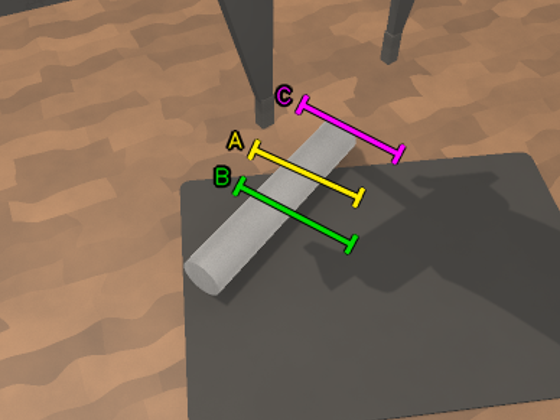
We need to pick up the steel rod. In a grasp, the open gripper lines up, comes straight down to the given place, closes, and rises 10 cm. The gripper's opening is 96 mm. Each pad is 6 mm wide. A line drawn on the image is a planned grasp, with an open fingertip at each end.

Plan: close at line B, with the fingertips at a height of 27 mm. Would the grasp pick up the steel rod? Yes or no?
No
